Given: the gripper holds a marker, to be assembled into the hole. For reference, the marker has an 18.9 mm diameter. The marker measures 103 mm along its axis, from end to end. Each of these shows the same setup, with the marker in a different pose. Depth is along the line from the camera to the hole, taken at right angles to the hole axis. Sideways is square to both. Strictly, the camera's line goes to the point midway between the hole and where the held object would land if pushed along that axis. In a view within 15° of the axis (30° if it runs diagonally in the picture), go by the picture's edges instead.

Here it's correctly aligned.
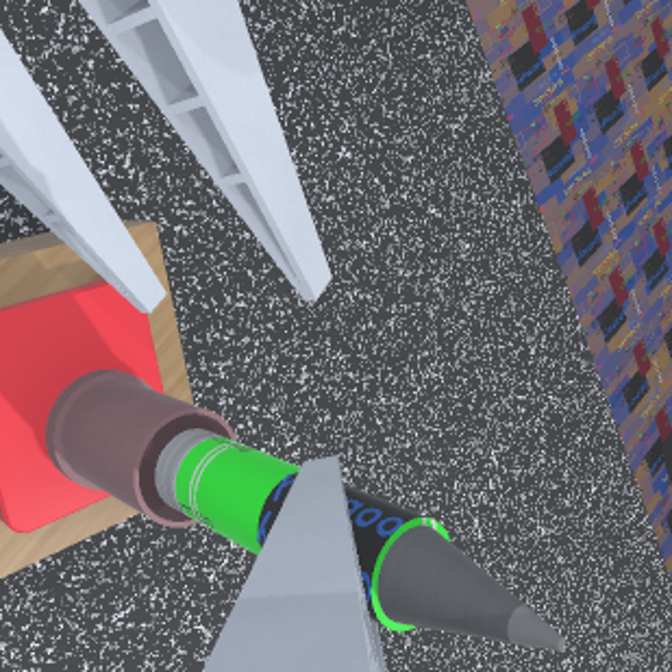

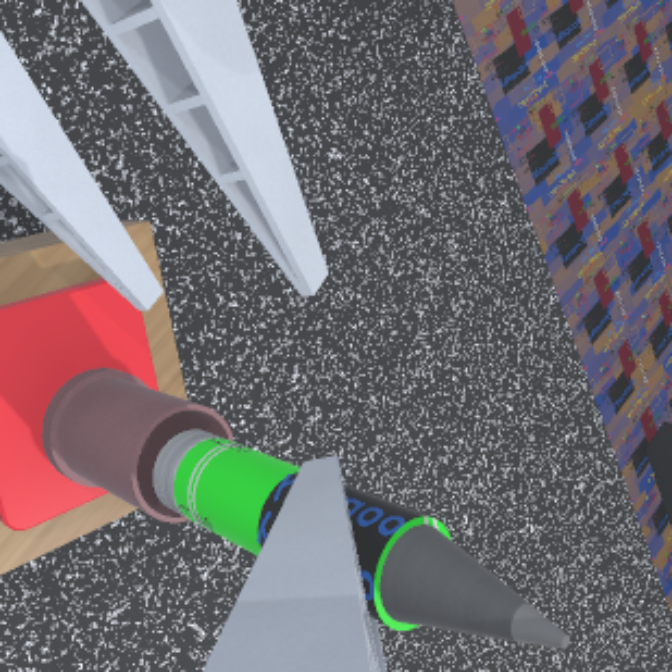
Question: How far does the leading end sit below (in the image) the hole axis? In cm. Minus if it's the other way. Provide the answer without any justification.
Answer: 0.10
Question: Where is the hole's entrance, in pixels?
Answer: (185, 463)

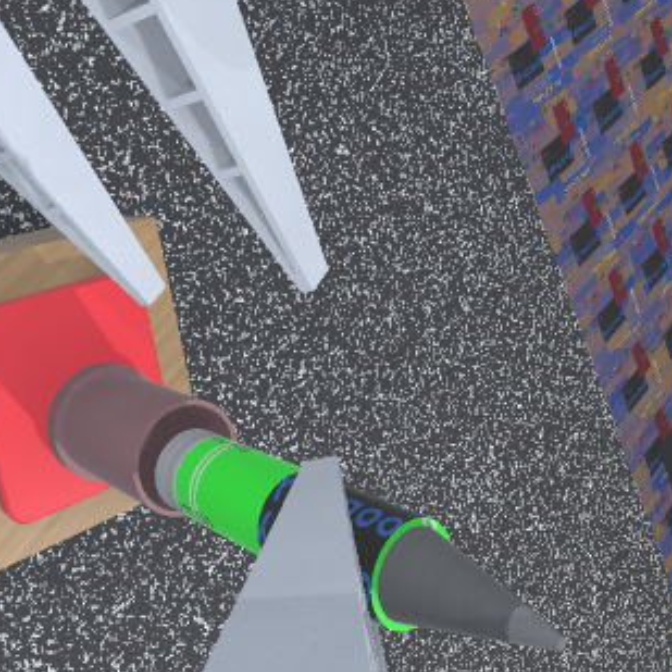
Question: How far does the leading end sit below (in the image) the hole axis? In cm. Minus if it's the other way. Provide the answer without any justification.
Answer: 0.19
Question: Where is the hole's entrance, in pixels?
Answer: (187, 458)

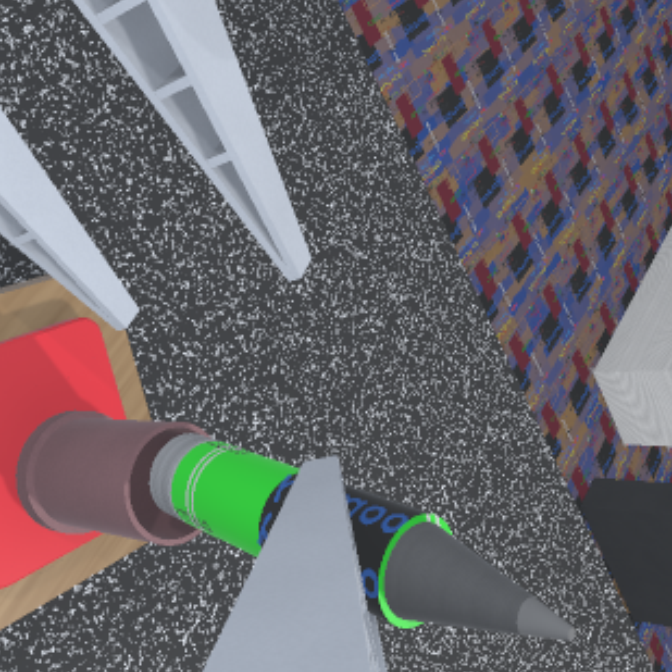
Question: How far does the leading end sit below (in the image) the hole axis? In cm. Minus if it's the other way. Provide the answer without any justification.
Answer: -0.23
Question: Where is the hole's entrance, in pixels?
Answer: (176, 482)

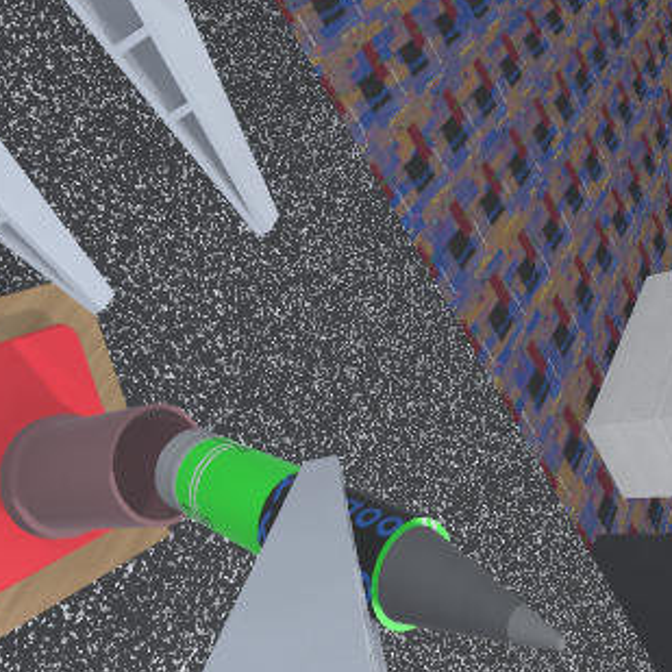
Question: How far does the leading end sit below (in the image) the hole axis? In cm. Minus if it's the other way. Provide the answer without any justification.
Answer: 0.17
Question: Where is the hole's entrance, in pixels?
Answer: (161, 463)

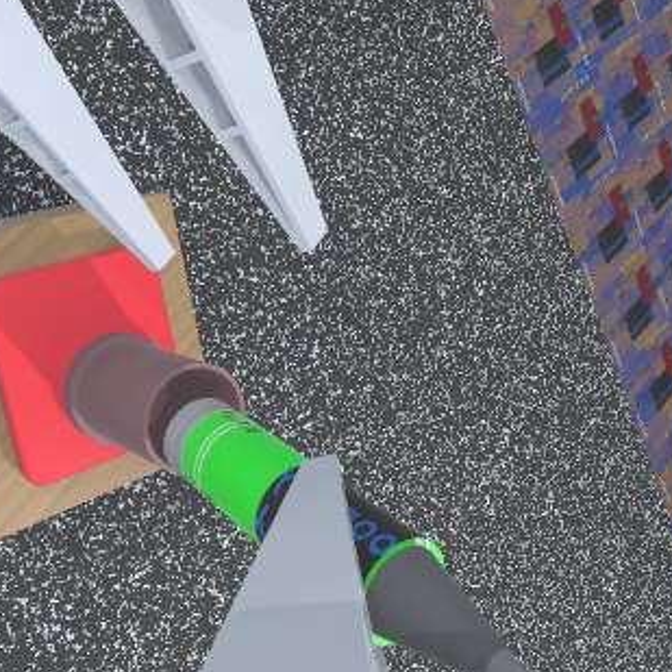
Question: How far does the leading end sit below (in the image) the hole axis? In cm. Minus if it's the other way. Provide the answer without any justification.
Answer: 0.31
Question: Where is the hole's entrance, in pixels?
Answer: (196, 419)

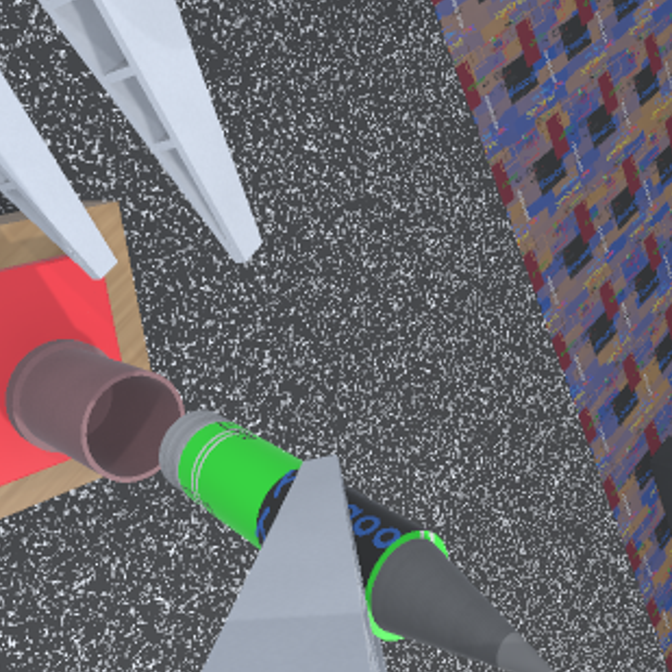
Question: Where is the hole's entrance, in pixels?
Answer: (135, 426)
